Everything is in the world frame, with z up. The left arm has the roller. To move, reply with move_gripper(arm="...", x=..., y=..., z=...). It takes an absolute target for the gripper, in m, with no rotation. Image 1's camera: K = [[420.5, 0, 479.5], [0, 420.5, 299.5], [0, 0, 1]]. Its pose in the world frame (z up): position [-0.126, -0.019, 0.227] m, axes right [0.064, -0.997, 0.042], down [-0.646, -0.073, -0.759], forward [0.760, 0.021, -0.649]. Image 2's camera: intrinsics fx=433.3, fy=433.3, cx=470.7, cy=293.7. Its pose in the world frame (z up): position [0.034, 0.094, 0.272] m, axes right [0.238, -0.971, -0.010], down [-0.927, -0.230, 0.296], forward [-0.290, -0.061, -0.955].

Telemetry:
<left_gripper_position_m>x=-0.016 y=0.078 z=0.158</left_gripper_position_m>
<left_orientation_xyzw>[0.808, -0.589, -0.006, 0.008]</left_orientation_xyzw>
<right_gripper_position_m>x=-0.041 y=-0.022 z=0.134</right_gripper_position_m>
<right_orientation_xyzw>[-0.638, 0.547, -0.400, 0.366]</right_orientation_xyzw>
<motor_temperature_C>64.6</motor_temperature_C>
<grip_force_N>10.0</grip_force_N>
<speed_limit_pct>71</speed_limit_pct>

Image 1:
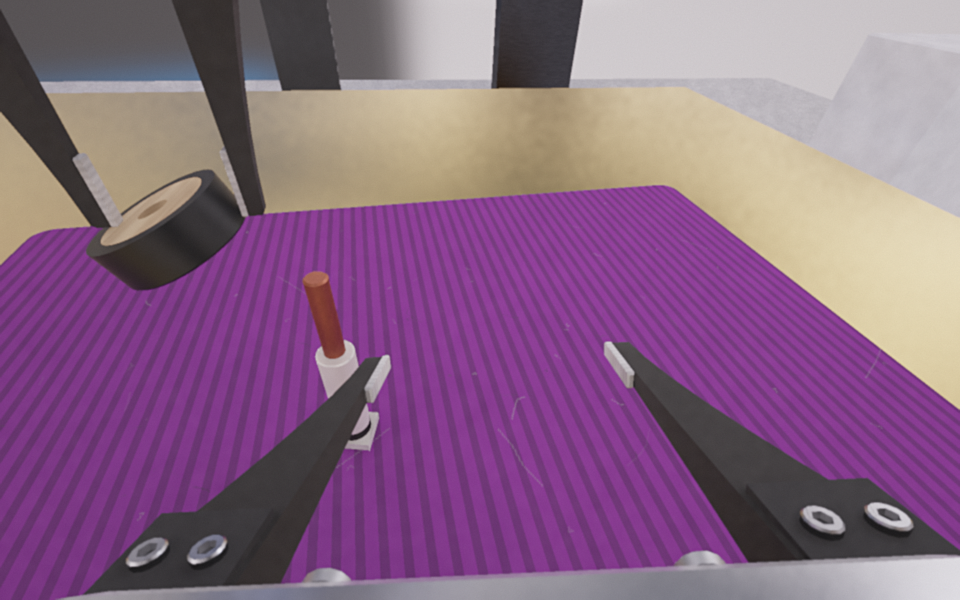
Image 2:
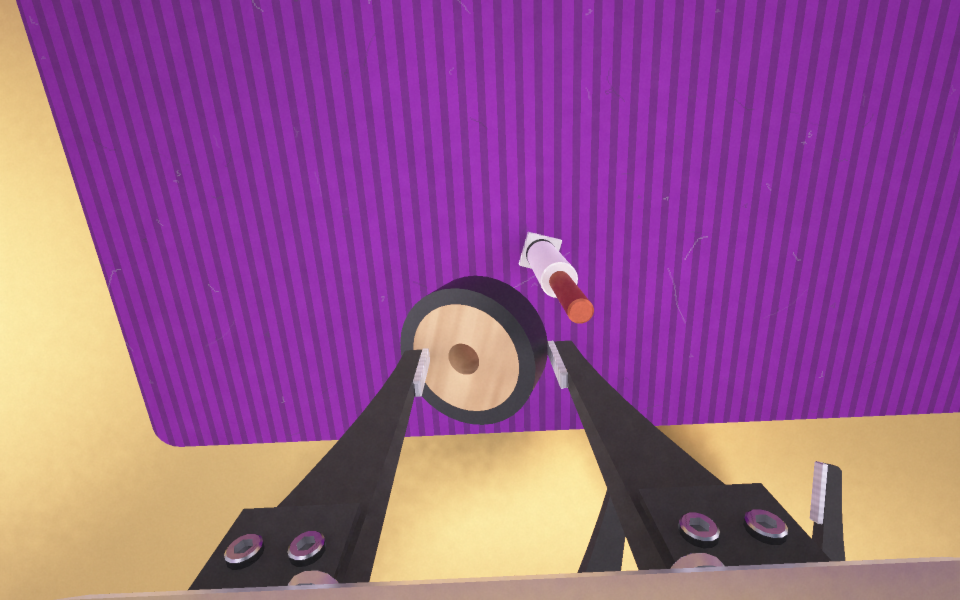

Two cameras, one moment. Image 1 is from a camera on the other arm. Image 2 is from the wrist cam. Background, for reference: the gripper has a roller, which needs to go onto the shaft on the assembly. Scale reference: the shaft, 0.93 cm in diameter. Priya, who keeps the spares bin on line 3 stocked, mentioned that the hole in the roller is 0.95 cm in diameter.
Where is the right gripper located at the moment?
x=-0.041 y=-0.022 z=0.134
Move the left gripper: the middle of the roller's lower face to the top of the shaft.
move_gripper(arm="left", x=-0.005, y=0.045, z=0.140)
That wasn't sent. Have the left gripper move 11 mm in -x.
move_gripper(arm="left", x=-0.027, y=0.078, z=0.158)
